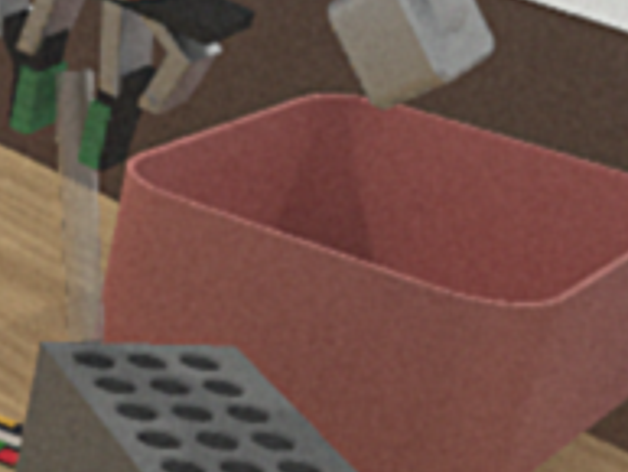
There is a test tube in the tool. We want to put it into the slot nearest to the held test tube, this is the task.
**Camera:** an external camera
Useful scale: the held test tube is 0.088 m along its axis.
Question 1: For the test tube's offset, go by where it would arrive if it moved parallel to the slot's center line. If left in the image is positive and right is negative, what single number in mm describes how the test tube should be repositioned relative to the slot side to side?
-3.5 mm
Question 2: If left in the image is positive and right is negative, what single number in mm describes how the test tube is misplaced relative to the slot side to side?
+3.5 mm
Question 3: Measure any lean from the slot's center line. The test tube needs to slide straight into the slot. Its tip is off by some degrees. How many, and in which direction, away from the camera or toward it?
15 degrees, toward the camera.
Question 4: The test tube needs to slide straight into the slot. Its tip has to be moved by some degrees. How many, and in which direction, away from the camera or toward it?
15 degrees, away from the camera.
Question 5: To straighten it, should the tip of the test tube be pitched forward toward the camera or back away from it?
The tip should be pitched back away from the camera.
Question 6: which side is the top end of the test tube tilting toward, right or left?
left
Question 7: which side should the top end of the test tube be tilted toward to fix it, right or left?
right
